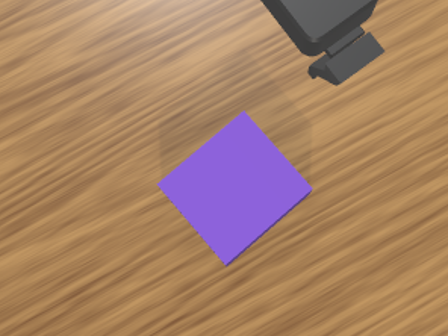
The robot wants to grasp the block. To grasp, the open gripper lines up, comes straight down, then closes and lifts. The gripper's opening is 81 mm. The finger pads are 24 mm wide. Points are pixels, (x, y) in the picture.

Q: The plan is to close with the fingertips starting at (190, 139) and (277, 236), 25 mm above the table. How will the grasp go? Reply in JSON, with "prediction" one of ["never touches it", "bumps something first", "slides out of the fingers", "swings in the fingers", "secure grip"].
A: {"prediction": "secure grip"}
